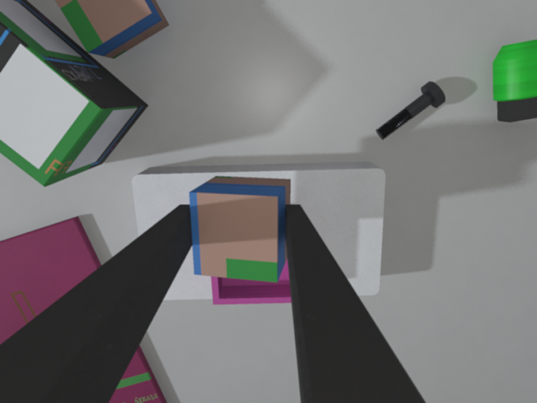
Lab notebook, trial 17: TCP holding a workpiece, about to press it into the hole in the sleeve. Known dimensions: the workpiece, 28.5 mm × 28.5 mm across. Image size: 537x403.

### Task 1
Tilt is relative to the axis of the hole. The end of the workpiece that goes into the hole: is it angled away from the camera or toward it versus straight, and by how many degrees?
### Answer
Toward the camera, 2°
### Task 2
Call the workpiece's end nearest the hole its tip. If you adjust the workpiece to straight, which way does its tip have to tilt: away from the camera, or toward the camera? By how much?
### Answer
Away from the camera, 2 degrees
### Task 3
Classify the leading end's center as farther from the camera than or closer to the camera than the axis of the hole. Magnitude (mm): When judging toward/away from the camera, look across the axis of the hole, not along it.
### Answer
closer, 22.8 mm
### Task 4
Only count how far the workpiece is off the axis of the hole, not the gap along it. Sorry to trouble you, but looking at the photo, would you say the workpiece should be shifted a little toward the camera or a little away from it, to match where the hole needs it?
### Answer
away
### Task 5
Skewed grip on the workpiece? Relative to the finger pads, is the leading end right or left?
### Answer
right
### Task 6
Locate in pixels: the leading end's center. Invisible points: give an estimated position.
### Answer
(253, 214)
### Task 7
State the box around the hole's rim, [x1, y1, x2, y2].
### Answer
[214, 228, 291, 298]
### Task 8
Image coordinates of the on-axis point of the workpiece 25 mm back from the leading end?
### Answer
(234, 236)
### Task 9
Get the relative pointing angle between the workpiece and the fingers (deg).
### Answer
11°
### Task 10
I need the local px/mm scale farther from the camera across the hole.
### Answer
2.3
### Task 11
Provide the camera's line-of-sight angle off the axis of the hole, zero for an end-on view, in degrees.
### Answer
24°
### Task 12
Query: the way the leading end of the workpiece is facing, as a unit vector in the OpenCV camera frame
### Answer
[0.20, -0.28, 0.94]
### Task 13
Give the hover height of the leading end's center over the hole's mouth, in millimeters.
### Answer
4.8 mm
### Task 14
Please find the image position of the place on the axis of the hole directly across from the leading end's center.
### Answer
(253, 269)
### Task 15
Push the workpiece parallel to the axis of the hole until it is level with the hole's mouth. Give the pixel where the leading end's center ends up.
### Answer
(253, 210)
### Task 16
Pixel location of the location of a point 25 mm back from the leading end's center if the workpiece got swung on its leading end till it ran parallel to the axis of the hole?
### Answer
(249, 236)
